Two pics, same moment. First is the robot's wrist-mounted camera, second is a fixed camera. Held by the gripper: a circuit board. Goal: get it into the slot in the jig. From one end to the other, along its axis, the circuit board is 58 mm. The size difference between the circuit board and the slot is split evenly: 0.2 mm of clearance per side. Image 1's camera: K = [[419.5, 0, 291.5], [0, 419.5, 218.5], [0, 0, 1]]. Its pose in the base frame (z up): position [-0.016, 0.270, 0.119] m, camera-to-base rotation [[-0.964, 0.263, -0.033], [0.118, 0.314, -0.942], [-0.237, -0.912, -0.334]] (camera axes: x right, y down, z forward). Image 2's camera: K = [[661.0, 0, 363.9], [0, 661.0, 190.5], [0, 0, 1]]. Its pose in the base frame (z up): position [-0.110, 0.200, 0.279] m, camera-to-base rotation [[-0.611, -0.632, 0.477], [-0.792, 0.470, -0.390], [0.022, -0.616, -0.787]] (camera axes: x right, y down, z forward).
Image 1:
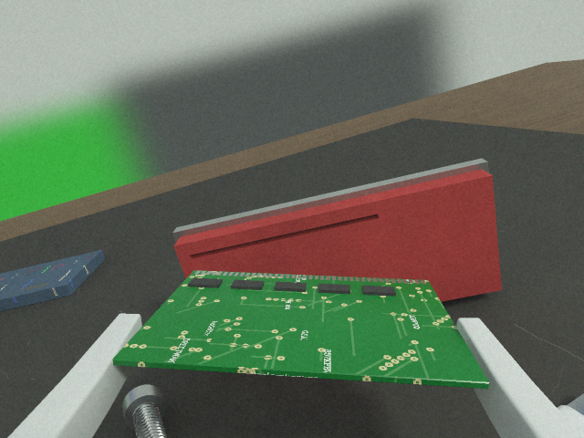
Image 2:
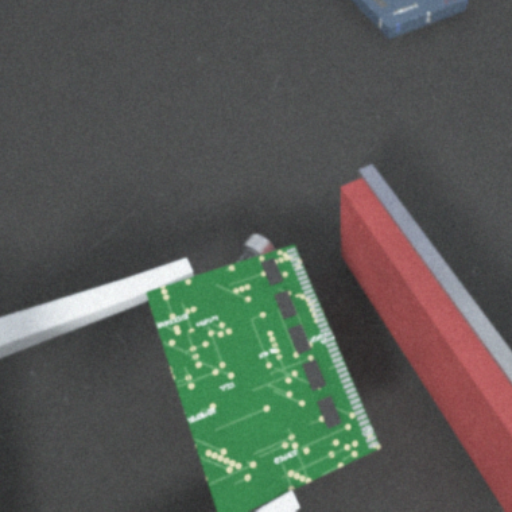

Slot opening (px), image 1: [282, 237]
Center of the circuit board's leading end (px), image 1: [308, 276]
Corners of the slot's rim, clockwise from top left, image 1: [192, 254], [374, 214], [375, 219], [194, 258]
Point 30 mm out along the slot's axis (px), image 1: [278, 269]
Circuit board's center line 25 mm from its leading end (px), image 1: [303, 307]
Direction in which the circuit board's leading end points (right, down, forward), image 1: [0.09, -0.23, 0.97]
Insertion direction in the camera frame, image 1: [0.02, -0.35, 0.94]
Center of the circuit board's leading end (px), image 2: [334, 340]
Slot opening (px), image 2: [396, 278]
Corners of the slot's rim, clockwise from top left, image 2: [348, 206], [454, 361], [453, 363], [348, 209]
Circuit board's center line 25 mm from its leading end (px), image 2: [272, 365]
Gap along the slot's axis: 32.9 mm
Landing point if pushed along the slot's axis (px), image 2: [409, 302]
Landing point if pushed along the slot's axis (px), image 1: [306, 240]
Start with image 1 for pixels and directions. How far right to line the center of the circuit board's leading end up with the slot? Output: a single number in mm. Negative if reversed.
-10.5
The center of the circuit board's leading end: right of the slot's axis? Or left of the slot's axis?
Right
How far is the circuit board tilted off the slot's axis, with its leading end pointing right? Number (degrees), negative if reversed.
4
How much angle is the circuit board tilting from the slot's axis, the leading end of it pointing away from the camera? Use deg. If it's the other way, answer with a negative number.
7
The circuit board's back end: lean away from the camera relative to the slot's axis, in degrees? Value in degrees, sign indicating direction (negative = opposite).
-7
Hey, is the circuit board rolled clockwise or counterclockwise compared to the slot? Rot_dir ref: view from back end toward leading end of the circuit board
Clockwise
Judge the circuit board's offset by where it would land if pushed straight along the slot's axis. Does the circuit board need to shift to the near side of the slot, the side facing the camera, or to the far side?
near
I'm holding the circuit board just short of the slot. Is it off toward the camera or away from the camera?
It's off away from the camera.
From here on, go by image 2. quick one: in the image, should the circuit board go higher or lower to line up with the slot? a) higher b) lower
a
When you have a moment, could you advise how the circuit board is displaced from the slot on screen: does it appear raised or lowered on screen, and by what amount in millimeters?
Lowered, 10.5 mm
